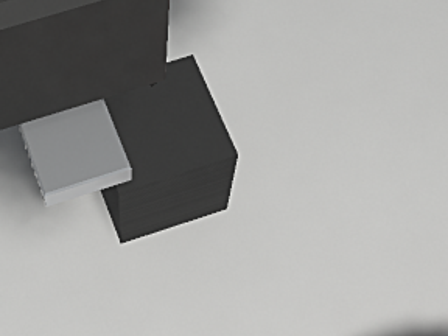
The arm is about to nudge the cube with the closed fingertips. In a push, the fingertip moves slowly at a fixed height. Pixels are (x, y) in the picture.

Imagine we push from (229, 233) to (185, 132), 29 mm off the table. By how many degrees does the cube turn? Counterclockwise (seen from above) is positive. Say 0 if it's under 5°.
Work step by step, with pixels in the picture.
In the picture, it goes mostly up.
The center of mass is at (155, 151). Projected to the push's height, it's at (156, 140).
The push's line passes right of the center of mass.
Pushing up, right of the center of mass, turns it counterclockwise.
Answer: 26
